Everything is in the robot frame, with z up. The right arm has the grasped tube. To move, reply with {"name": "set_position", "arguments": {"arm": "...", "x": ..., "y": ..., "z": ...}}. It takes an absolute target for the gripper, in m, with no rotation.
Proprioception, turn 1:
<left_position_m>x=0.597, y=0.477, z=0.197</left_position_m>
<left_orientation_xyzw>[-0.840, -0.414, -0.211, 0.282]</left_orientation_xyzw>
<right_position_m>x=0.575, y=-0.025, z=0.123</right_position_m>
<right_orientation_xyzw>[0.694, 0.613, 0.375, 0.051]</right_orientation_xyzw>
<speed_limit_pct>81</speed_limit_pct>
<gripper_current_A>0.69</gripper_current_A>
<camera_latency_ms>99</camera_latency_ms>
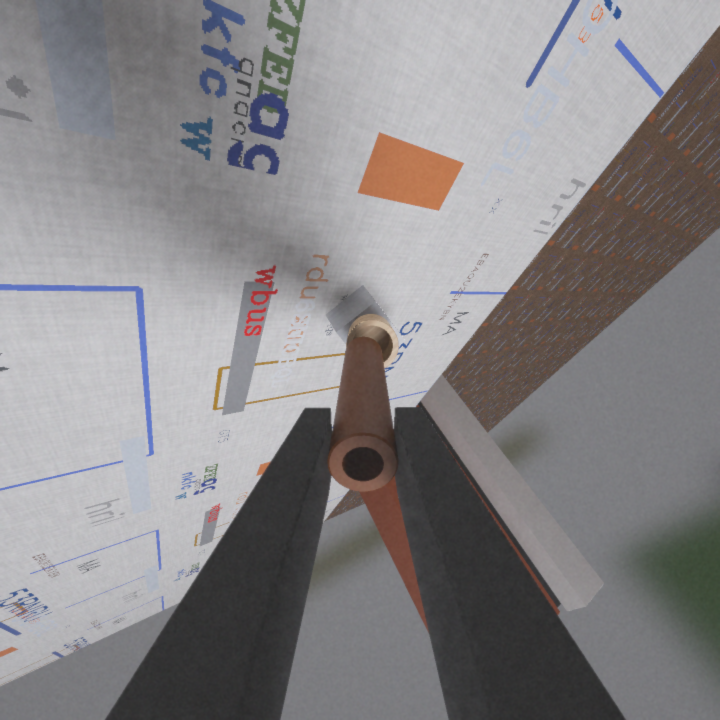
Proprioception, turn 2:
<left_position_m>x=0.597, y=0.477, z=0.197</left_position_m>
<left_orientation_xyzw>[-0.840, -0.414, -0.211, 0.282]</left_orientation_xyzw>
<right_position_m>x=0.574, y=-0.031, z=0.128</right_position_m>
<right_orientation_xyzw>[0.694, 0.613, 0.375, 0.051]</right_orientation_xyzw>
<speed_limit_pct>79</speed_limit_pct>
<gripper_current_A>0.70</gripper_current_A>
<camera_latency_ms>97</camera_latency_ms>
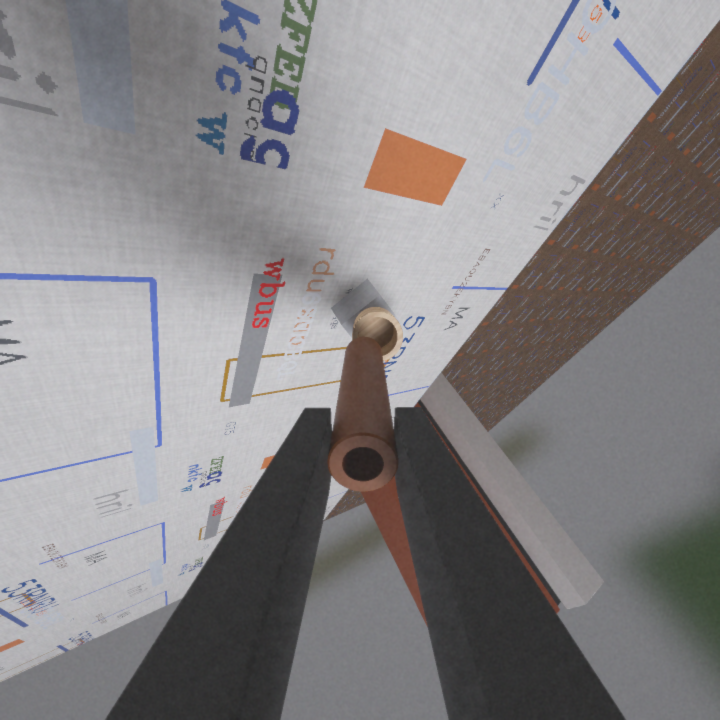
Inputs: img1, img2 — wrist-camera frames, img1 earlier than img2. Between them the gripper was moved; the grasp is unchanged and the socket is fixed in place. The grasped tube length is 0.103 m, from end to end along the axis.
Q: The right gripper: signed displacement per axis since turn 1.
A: x=-0.001, y=-0.006, z=0.005

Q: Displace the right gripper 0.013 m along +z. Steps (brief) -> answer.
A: Now at x=0.574, y=-0.031, z=0.128
Move by x=0.000, y=0.000, z=0.013
x: 0.574 + 0.000 = 0.574
y: -0.031 + 0.000 = -0.031
z: 0.128 + 0.013 = 0.141
Answer: {"name": "set_position", "arguments": {"arm": "right", "x": 0.574, "y": -0.031, "z": 0.141}}
